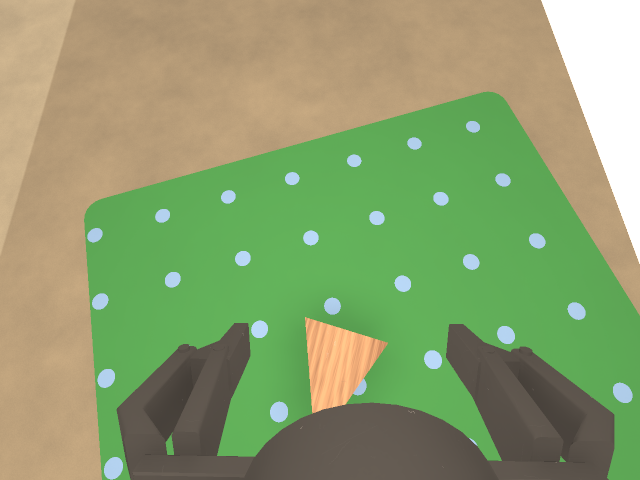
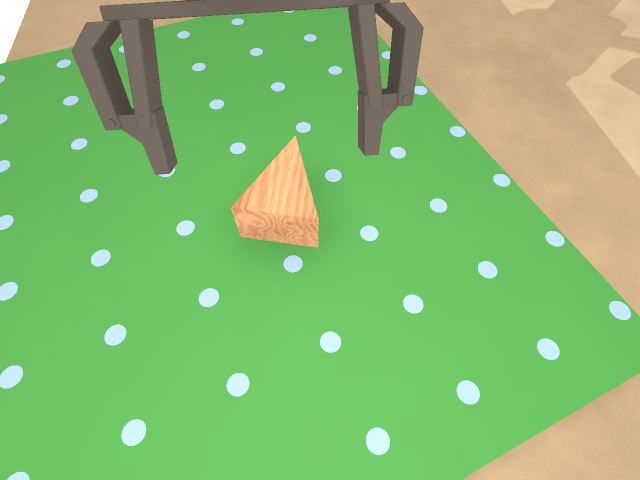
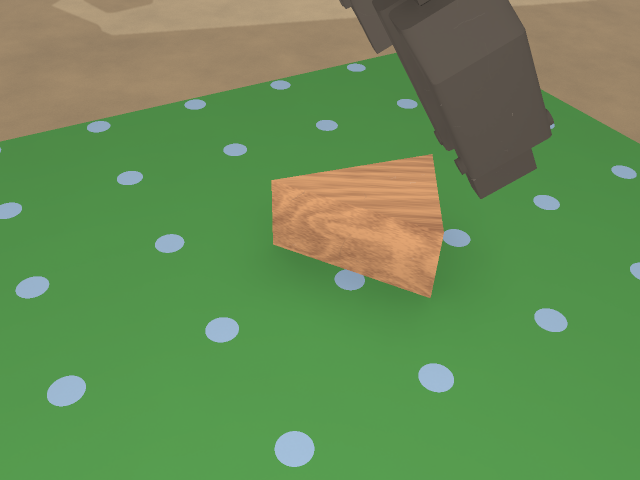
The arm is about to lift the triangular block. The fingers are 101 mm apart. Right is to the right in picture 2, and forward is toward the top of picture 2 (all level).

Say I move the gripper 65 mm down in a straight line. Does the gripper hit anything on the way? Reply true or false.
false
